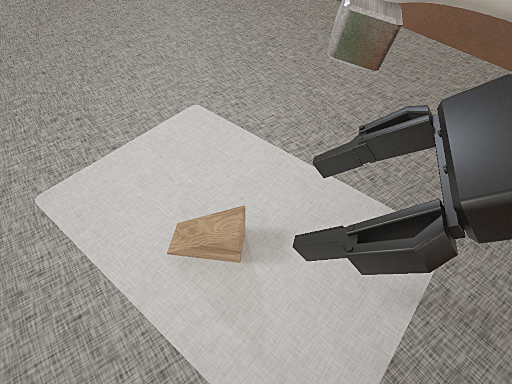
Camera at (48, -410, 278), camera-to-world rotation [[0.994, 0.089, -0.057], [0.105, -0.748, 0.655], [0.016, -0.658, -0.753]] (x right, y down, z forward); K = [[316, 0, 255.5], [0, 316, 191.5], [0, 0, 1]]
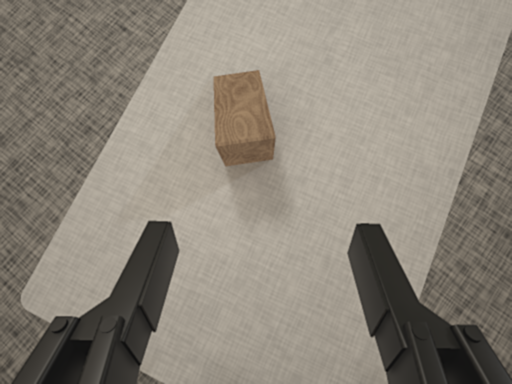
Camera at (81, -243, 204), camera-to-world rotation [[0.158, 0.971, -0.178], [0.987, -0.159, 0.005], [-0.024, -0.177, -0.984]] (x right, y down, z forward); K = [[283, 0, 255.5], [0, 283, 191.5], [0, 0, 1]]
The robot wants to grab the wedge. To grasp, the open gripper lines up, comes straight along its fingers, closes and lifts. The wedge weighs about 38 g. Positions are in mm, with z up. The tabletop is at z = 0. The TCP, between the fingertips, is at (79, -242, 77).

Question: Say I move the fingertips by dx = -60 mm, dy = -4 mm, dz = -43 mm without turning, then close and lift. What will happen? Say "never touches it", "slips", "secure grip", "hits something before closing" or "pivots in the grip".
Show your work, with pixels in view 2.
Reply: Open fingertips: (180, 144) and (303, 145)
Their height above the table: 34 mm
Way in: clear.
The fingers overlap it by 10 mm from their tips.
Width at the pads: 36 mm
Once gripped, the pads press on it head-on.
Weight: about 38 g
Center of mass: (243, 122)
The pads can hold that.
Answer: secure grip

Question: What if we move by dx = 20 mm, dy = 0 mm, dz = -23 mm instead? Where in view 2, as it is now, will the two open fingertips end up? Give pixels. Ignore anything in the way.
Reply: (193, 275) and (345, 278)

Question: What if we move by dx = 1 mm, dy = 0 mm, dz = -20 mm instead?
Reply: (188, 239) and (339, 241)
